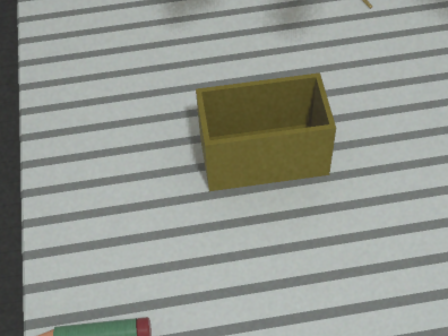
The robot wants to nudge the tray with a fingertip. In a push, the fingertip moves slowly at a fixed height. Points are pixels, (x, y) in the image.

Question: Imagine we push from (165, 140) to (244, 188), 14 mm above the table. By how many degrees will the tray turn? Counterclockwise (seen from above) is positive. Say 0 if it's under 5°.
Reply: 24
